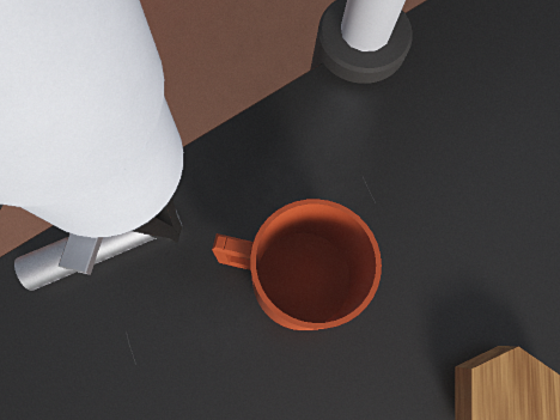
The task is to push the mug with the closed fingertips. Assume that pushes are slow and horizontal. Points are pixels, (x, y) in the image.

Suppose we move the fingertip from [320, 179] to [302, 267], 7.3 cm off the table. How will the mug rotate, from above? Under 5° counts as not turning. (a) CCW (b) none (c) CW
b
